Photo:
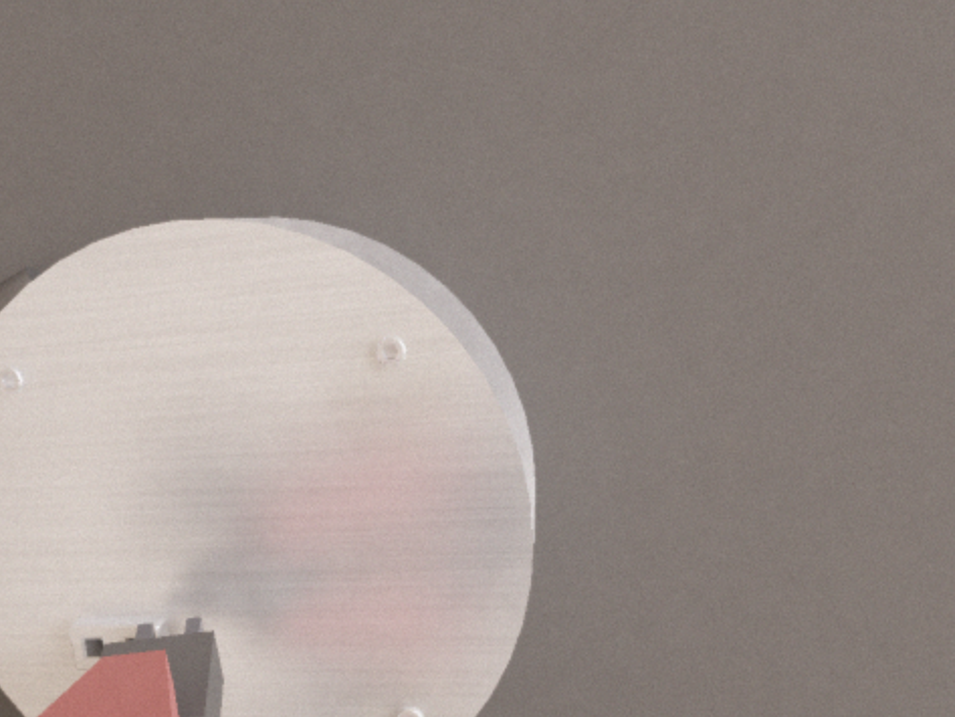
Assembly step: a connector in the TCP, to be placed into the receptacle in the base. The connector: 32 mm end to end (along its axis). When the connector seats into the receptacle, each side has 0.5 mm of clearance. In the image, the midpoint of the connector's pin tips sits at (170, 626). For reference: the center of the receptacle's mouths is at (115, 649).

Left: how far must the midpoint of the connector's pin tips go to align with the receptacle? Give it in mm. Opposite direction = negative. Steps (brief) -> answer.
Tip at (170, 626), receptacle at (115, 649)
Gap along the axis ≈ 1.4 mm
Pushed straight in, it lands at (173, 623)
Its miss has a component of 59.4 px right
Scale that way ≈ 5.75 px/mm
Offset = 59.4 / 5.75 = 10.3 mm
Final answer: +10.3
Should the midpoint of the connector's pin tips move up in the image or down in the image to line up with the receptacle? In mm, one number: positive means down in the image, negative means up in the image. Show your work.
Tip at (170, 626), receptacle at (115, 649)
Gap along the axis ≈ 1.4 mm
Pushed straight in, it lands at (173, 623)
Its miss has a component of 31.1 px up in the image
Scale that way ≈ 5.62 px/mm
Offset = 31.1 / 5.62 = 5.5 mm
Final answer: +5.5
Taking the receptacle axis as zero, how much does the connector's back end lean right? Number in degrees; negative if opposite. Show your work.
Tip at (170, 626)
10 mm back along its center line: (164, 660)
If it were straight, that would be at (150, 649)
The difference has a component of 13.5 px right
At about 6.21 px/mm, that's 13.5 / 6.21 = 2.2 mm
Its back end leans asin(2.2 / 10) = 13° that way, so its tip points left
Final answer: +13
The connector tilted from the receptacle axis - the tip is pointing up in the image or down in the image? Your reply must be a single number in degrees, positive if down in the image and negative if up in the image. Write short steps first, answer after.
Tip at (170, 626)
10 mm back along its center line: (164, 660)
If it were straight, that would be at (150, 649)
The difference has a component of 10.2 px down in the image
At about 6.0 px/mm, that's 10.2 / 6.0 = 1.7 mm
Its back end leans asin(1.7 / 10) = 10° that way, so its tip points up in the image
Final answer: -10
